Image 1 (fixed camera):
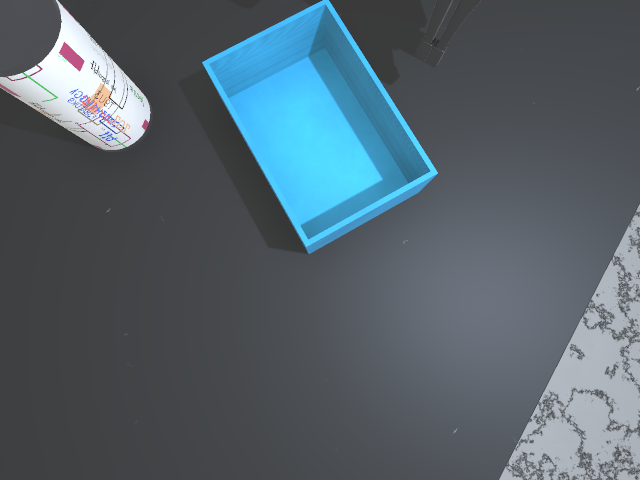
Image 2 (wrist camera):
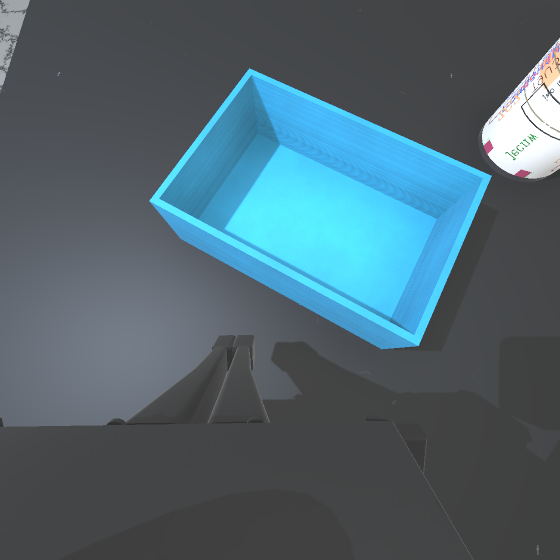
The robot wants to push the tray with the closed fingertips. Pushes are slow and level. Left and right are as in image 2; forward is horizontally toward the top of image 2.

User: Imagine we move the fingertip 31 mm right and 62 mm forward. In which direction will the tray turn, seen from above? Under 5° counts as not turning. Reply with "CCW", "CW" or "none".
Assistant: none

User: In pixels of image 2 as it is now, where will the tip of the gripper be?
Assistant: [294, 238]

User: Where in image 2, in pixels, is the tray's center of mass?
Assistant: [315, 216]

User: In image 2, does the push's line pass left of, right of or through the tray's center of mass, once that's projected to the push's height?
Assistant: Through it
